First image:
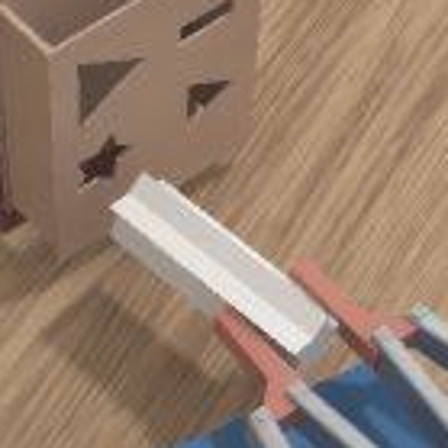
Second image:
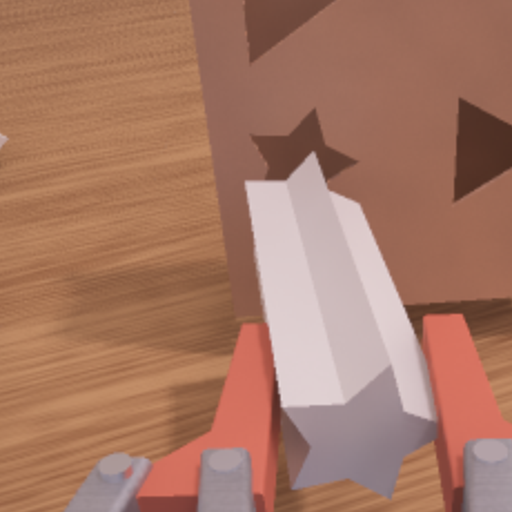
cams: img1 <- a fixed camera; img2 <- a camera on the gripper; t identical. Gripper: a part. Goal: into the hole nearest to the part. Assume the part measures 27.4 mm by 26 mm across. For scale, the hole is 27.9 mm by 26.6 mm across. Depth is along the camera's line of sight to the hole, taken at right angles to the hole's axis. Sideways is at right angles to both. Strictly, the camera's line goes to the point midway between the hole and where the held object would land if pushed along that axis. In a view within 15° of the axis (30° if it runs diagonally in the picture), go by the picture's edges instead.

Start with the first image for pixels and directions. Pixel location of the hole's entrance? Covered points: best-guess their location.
(103, 163)
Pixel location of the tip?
(133, 202)
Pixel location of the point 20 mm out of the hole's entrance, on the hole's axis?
(139, 198)
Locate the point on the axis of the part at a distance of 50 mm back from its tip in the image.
(239, 286)
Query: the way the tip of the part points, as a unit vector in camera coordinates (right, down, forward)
[-0.69, -0.56, 0.46]
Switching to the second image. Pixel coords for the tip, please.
(298, 210)
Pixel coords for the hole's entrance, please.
(300, 166)
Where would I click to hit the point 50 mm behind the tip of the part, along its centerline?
(329, 323)
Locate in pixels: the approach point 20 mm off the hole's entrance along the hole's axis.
(301, 198)
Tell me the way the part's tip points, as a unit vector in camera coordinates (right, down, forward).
[-0.12, -0.64, 0.76]
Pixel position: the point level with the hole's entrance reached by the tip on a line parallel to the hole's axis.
(297, 181)
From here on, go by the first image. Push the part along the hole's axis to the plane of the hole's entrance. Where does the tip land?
(101, 171)
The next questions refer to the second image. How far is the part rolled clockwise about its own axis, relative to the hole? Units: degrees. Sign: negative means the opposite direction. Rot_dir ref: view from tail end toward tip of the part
0
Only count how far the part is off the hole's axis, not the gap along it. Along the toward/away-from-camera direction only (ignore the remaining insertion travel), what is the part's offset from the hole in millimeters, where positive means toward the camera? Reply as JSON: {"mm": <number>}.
{"mm": -3.9}
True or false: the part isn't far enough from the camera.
False
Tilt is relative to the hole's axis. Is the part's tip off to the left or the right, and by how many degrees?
The left, 6°
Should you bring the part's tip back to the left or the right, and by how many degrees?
The right, 6°
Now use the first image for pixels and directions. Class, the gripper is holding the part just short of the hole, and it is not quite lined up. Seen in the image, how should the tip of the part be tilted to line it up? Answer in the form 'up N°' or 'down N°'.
up 5°
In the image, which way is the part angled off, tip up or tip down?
Tip down
